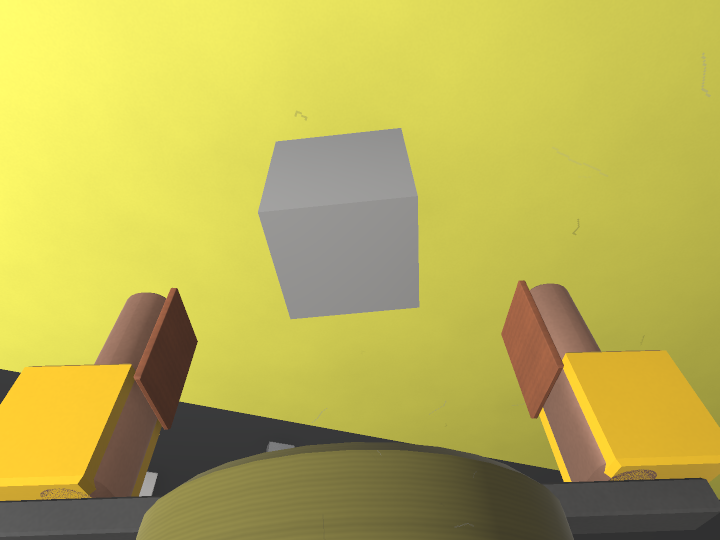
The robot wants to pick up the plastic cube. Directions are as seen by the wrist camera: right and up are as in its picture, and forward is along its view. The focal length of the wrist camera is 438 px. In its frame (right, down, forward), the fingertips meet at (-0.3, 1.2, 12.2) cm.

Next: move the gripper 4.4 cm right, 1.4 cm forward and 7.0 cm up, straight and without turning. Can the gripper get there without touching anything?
No.

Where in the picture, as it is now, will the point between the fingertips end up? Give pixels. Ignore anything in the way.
(491, 80)

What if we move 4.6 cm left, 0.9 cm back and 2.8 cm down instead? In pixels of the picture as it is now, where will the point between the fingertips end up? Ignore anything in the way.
(172, 425)

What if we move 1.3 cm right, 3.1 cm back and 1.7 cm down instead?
(411, 407)

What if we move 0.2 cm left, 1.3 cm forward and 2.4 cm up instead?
(346, 229)
